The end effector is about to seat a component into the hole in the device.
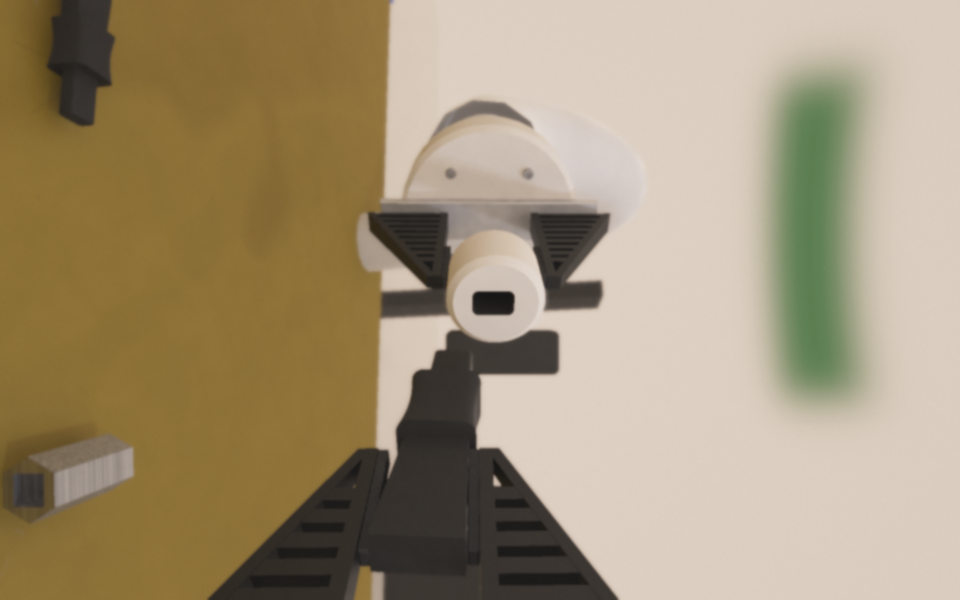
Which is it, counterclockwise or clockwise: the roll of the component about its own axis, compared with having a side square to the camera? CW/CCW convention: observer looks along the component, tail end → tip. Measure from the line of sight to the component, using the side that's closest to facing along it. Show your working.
Across its tip, its midline runs from (435, 359) to (471, 360)
Square to the camera, that would run from (436, 356) to (471, 362)
So it's rolled about 10° counterclockwise
So: counterclockwise

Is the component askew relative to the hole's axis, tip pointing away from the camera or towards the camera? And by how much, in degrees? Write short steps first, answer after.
If it were straight, the component would be seen about 35° from end-on
It's seen about 30° from end-on
Its tail end leans 35 - 30 = 5° towards the camera, so its tip points away from the camera
So: away, 5 degrees

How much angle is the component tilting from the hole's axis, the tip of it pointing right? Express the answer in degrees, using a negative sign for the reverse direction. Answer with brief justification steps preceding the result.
Tip at (453, 359)
50 mm back along its center line: (433, 466)
If it were straight, that would be at (447, 481)
The difference has a component of 12.7 px left
At about 4.25 px/mm, that's 12.7 / 4.25 = 3.0 mm
Its tail end leans asin(3.0 / 50) = 3° that way, so its tip points right
So: 3

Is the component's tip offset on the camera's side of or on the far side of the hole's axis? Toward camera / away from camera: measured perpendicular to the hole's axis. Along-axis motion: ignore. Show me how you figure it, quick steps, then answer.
Tip at (453, 359), hole at (493, 303)
Gap along the axis ≈ 6.3 mm
Pushed straight in, it lands at (454, 348)
Its miss has a component of 45.2 px away from the camera
Scale that way ≈ 2.63 px/mm
Offset = 45.2 / 2.63 = 17.2 mm
So: far side
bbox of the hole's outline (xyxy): [472, 291, 514, 315]
